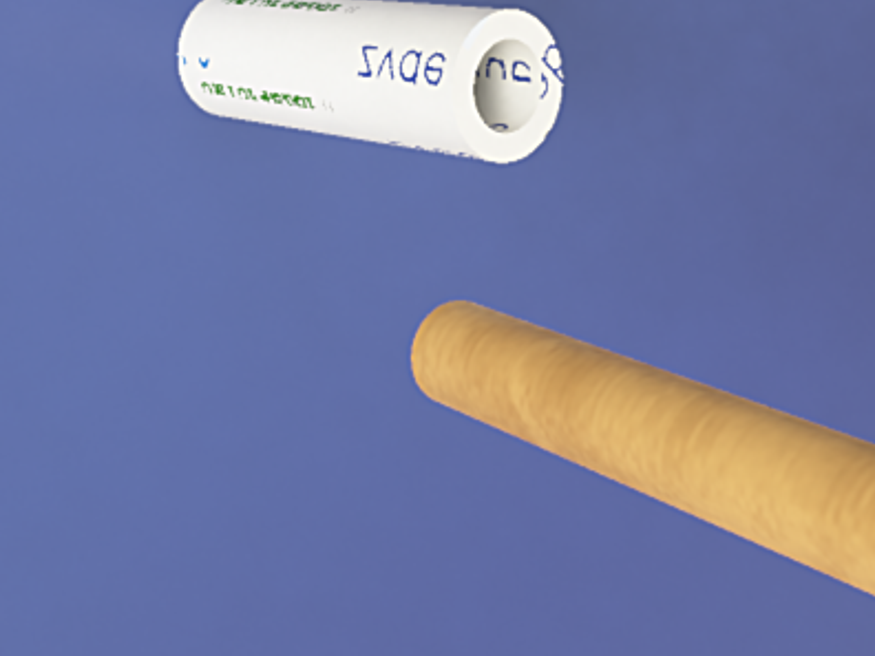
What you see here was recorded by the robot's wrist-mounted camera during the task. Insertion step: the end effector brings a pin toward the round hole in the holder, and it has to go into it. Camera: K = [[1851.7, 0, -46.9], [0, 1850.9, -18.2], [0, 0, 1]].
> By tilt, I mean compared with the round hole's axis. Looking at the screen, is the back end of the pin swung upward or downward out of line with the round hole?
downward

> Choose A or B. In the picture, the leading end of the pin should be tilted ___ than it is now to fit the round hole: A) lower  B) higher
A

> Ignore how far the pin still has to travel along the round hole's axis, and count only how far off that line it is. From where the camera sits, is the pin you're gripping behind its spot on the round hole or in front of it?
In front

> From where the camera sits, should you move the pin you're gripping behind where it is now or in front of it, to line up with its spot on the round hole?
Behind

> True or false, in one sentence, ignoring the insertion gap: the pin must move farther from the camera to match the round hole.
True, it must move farther from the camera.

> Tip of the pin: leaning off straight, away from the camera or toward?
Away

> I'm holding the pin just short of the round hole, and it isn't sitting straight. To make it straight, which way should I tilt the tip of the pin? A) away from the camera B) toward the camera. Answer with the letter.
B

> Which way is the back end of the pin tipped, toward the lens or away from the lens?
Toward the lens

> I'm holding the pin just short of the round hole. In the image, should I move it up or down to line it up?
up

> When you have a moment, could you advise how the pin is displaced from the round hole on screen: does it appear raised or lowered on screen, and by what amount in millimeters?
Lowered, 21.2 mm
